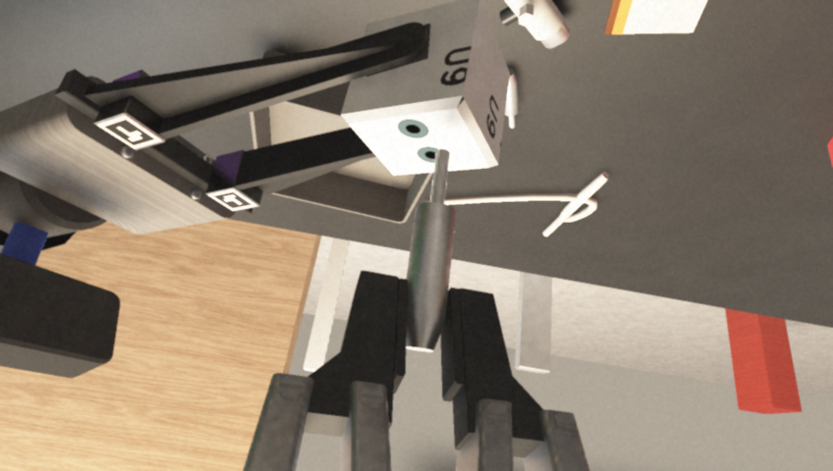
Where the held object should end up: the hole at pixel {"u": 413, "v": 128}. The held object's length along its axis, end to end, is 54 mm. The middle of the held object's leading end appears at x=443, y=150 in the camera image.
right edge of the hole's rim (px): x=420, y=130
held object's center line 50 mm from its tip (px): x=421, y=330
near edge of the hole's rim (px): x=413, y=124
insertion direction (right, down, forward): [0.18, -0.91, 0.38]
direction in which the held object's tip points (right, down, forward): [0.13, -0.94, 0.32]
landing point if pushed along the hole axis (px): x=447, y=129
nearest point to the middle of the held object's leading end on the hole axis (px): x=408, y=150

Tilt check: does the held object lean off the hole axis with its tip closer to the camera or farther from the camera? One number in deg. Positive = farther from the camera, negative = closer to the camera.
-3

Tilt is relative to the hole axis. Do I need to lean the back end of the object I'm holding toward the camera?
Yes.

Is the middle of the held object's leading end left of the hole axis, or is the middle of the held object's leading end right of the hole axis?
right

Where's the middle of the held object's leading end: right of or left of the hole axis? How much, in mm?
right, 9.6 mm

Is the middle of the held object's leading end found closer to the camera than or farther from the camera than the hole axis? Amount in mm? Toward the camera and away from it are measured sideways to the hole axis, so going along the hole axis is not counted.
closer, 3.3 mm

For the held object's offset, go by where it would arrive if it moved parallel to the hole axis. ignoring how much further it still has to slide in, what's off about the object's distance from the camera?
it's too close
